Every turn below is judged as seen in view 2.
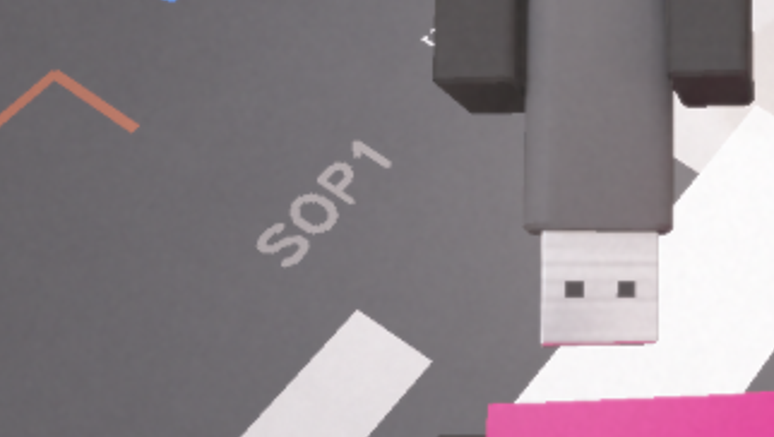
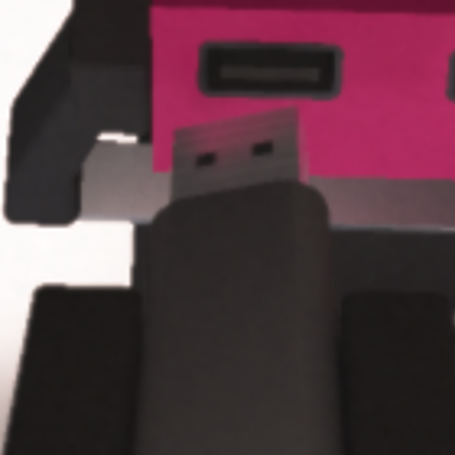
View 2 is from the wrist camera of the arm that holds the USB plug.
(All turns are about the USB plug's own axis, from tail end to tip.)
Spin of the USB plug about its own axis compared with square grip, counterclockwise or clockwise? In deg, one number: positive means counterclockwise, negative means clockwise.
15
